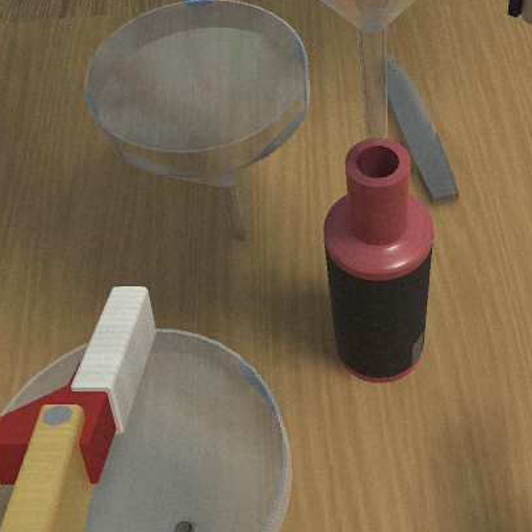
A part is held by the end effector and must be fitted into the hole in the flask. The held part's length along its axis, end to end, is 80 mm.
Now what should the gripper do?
It's lined up and straight, so guide it straight in.
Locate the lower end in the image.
[376, 135]
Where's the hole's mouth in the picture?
[377, 161]
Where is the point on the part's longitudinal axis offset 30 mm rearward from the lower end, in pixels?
[372, 29]
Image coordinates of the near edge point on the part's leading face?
[376, 143]
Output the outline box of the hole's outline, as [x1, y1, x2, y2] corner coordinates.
[356, 146, 399, 178]
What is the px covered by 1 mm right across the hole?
4.2
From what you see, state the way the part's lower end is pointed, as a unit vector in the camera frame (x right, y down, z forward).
[0.04, 0.53, 0.85]
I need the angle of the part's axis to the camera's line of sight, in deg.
43°
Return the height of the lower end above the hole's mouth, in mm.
9.8 mm
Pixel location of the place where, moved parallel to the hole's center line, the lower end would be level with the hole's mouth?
[377, 164]
